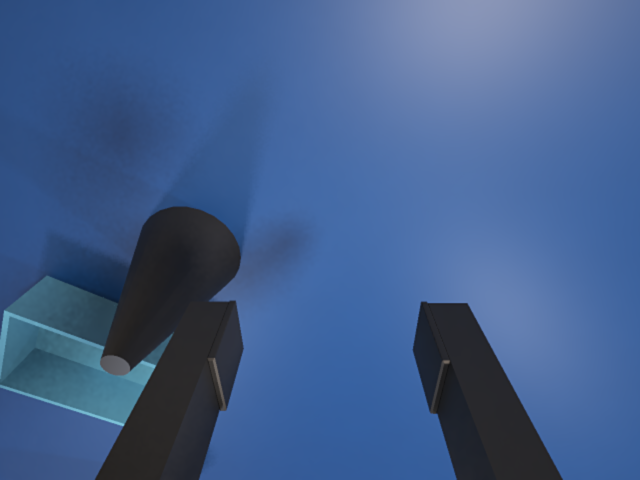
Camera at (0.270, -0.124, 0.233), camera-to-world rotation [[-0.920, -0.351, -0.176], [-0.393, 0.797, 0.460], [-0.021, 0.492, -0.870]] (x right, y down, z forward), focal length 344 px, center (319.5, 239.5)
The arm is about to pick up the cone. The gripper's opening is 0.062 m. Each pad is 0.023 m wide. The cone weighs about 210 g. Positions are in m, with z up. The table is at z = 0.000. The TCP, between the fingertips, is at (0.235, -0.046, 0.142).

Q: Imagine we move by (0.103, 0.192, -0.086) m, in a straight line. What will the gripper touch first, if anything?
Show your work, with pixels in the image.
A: Path of the gripper's tip: (327, 325) to (107, 374)
Height above the table: 0.142 m to 0.056 m
After 0.081 m, a finger hits the cone at (129, 365).
Answer: The cone

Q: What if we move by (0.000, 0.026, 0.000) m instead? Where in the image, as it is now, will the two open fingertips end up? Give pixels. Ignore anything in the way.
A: (221, 370) and (381, 372)

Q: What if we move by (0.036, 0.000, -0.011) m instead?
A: (152, 273) and (322, 274)

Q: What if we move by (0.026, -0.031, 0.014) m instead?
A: (169, 250) and (404, 251)

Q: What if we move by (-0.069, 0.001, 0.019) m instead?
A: (420, 426) and (604, 428)
